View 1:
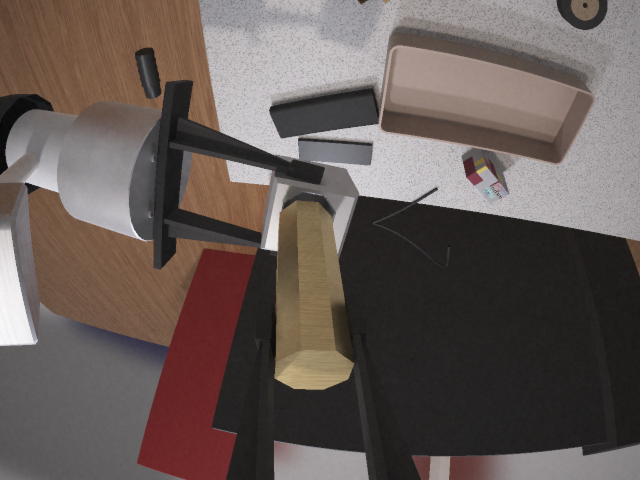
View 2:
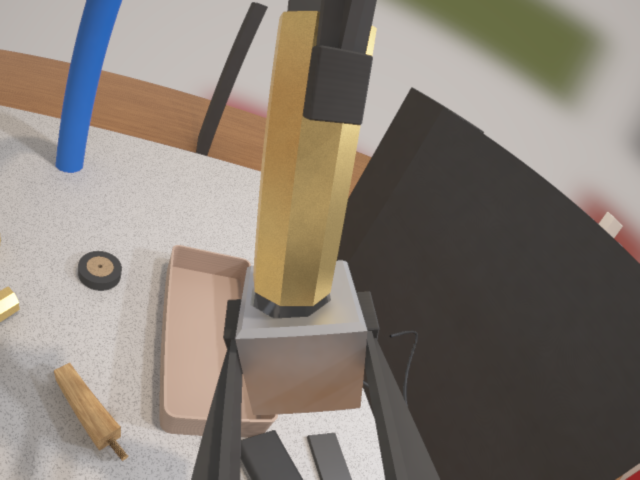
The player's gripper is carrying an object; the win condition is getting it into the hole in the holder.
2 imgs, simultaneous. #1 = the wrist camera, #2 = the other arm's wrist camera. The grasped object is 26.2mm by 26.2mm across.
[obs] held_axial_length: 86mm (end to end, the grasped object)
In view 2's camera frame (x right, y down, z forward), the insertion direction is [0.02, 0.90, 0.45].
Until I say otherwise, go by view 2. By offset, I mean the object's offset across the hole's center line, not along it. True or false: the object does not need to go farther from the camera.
False
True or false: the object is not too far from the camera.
True
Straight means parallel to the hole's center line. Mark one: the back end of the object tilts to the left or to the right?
right
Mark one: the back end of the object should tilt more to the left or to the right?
left
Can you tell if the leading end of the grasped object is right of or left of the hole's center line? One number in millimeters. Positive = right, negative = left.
1
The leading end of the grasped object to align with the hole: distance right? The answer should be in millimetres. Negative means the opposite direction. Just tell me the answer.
-1
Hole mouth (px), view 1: (307, 217)
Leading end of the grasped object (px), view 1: (304, 222)
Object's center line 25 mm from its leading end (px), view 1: (306, 254)
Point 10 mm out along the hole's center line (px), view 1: (308, 226)
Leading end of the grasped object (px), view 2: (291, 283)
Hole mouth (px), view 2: (290, 293)
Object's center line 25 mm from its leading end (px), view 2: (299, 217)
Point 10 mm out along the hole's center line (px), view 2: (288, 269)
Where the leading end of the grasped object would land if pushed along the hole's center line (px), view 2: (292, 296)
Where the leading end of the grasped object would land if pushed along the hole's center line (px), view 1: (303, 218)
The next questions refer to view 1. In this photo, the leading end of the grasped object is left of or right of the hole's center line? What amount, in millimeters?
2 mm left
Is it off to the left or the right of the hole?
left
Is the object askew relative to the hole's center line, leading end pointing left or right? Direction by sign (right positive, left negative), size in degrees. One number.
3
